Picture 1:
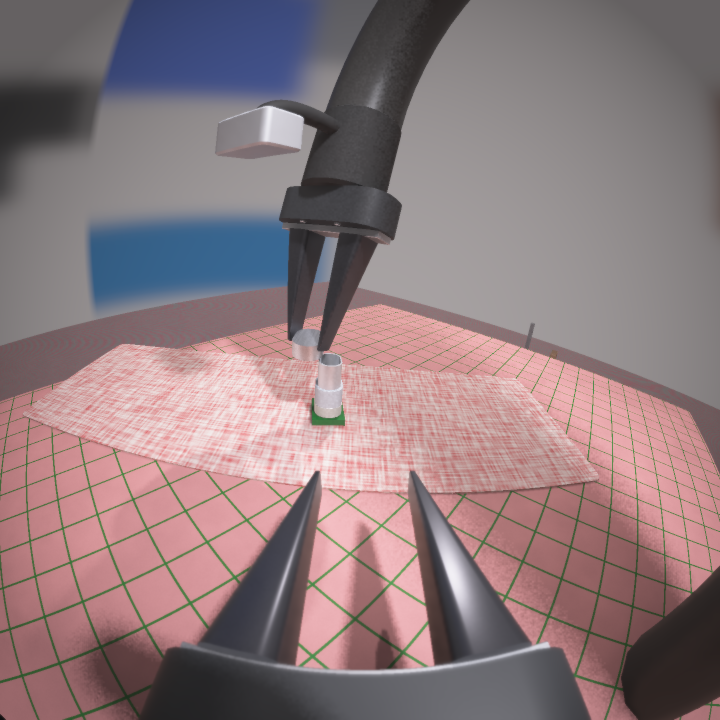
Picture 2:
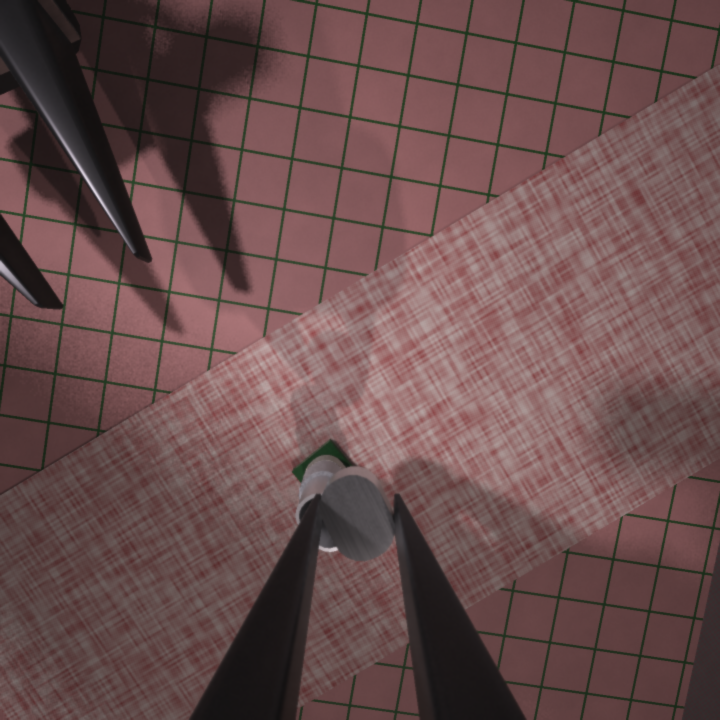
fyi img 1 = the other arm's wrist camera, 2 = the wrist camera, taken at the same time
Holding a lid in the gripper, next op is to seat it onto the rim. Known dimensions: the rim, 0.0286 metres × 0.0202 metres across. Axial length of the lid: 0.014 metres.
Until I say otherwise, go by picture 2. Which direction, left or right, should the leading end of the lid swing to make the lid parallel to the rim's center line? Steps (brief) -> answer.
Leading end at (358,505)
10 mm back along its center line: (357,514)
If it were straight, that would be at (359,516)
The difference has a component of 1.8 px left
At about 2.44 px/mm, that's 1.8 / 2.44 = 0.7 mm
Its rear end leans asin(0.7 / 10) = 4° that way, so its leading end points right
So: left
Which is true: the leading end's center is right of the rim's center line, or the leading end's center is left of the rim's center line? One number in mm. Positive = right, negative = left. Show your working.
Leading end at (358,505), rim at (324,522)
Gap along the axis ≈ 6.4 mm
Pushed straight on, it lands at (358,498)
Its miss has a component of 32.6 px right
Scale that way ≈ 2.18 px/mm
Offset = 32.6 / 2.18 = 15.0 mm
So: 15.0
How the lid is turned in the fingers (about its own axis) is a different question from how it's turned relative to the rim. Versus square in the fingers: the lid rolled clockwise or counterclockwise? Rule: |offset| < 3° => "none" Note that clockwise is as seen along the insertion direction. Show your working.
Across its leading end, its midline runs from (332,518) to (384,492)
Square in the fingers, that would run from (329,504) to (387,505)
So it's rolled about 27° counterclockwise
So: counterclockwise
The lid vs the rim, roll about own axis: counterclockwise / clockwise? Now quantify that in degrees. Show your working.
Across its leading end, its midline runs from (332,518) to (384,492)
Matched to the rim, that would run from (335,523) to (381,486)
So it's rolled about 12° clockwise
So: 12° clockwise
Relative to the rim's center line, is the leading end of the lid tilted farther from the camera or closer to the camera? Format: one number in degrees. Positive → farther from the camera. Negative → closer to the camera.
4
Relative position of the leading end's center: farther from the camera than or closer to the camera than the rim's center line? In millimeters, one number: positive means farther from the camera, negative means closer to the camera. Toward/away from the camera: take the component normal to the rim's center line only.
-11.9
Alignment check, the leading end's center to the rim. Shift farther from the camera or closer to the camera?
farther
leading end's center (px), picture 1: (308,351)
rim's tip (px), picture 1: (330,359)
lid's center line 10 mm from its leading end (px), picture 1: (308,341)
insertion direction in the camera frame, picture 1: [-0.10, 0.92, 0.38]
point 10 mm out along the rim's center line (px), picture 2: (322,534)
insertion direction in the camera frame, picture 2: [-0.02, -0.04, 1.00]
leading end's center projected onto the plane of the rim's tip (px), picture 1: (308,358)
